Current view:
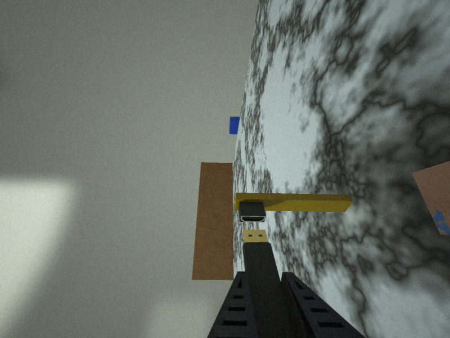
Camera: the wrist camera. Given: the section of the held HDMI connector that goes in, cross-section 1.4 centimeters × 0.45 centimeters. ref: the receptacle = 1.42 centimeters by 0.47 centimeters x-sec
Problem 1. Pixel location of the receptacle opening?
(252, 219)

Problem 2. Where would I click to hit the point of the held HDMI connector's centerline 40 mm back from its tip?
(268, 314)

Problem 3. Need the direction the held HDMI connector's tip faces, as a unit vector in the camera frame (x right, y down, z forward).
[-0.02, -0.59, 0.81]

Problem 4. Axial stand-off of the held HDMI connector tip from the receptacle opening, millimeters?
6.9 mm

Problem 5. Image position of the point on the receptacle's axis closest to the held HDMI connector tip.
(254, 228)

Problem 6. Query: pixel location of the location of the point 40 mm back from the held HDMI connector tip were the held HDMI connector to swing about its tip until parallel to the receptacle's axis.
(267, 314)

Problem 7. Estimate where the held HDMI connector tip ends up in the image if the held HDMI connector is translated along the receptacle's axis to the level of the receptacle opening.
(252, 222)

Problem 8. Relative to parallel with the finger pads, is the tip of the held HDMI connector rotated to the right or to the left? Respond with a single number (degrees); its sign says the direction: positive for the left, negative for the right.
+2

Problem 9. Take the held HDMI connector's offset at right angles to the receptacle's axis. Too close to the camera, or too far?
Too far.

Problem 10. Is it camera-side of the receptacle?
No.

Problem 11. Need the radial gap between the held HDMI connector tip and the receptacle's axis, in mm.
3.5 mm
